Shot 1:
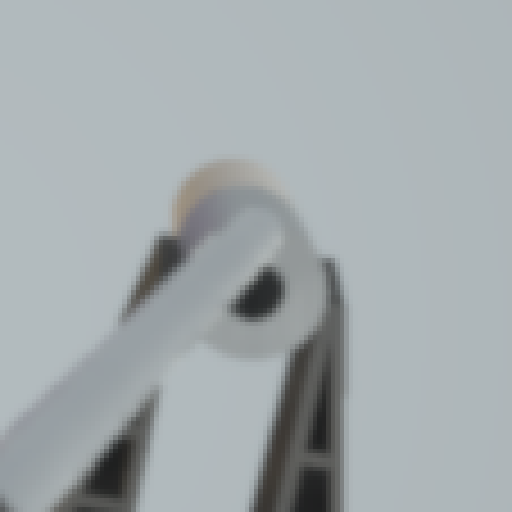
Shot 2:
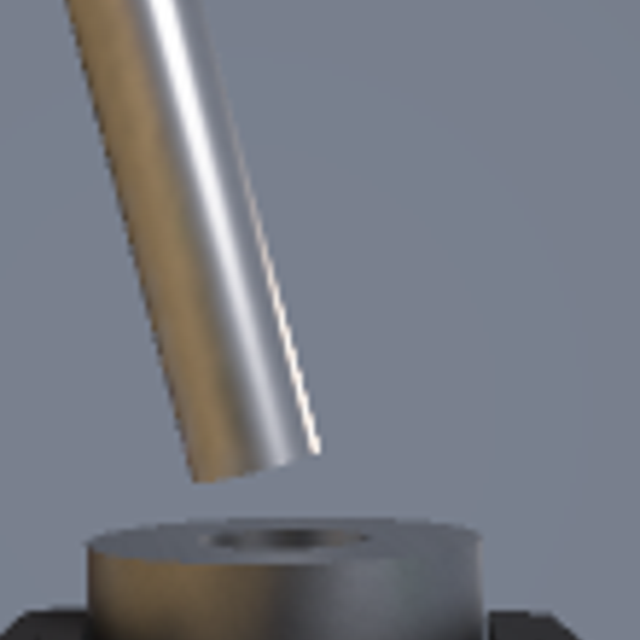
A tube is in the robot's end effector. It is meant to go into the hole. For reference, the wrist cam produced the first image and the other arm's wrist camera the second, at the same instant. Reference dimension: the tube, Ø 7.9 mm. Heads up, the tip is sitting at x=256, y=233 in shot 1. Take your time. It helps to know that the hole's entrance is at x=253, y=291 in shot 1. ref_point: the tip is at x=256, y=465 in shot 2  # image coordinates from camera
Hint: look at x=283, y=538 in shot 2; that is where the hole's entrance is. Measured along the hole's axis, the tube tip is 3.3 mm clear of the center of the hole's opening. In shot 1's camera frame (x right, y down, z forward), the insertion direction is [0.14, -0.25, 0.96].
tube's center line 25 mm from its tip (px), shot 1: x=225, y=265
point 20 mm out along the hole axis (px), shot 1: x=263, y=323
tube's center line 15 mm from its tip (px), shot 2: x=192, y=222
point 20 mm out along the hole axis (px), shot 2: x=276, y=179
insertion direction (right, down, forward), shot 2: [0.02, 1.00, 0.06]
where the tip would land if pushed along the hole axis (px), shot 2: x=257, y=520
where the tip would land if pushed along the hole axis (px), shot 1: x=254, y=229
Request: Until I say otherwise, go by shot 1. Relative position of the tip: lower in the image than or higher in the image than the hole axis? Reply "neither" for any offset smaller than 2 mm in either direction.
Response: higher
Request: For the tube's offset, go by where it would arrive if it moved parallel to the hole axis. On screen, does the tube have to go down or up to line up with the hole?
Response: Down
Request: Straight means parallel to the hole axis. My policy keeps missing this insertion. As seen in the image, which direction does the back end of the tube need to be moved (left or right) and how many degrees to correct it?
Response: Right, 13 degrees
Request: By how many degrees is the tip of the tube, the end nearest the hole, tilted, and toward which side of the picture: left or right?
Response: 13° to the right
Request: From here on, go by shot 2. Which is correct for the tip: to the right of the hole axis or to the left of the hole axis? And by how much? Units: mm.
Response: 1 mm left
